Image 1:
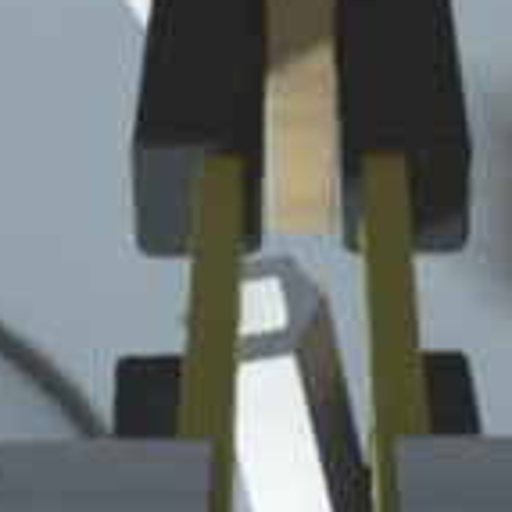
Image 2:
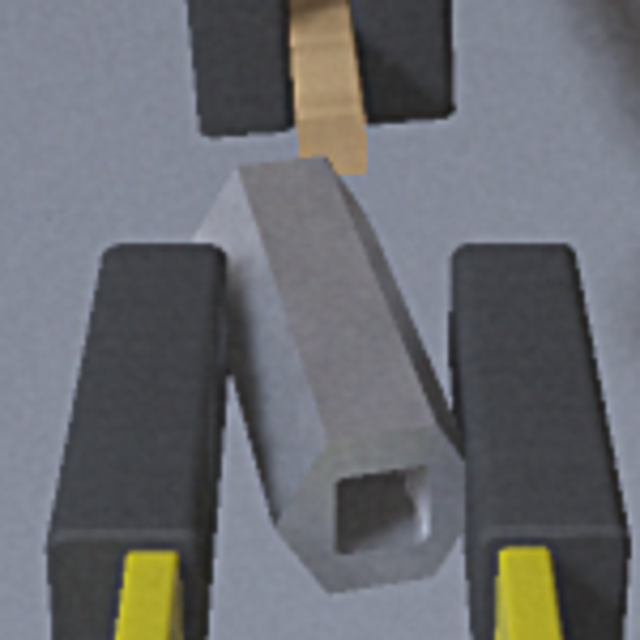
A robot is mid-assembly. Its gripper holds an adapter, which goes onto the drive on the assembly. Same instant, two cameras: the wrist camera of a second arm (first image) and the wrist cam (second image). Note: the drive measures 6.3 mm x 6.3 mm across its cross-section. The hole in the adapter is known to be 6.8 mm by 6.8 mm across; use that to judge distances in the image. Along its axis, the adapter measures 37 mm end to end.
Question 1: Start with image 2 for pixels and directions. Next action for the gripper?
Tilt the adapter's back end 9° left, pivoting on its leading end. Turn it 3° counterclockwise, as seen from its back end. Shift the adapter 5 mm right. Then push it straight on.
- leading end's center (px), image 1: (252, 307)
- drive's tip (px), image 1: (301, 208)
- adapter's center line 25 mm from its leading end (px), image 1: (293, 475)
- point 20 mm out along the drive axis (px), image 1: (302, 355)
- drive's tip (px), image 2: (332, 146)
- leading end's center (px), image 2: (280, 225)
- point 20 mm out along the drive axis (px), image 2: (344, 269)
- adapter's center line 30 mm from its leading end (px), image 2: (358, 443)
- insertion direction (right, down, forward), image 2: [-0.08, -0.39, 0.92]
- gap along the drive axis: 13 mm
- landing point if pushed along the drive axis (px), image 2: (277, 149)
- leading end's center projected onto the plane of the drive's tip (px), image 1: (249, 210)
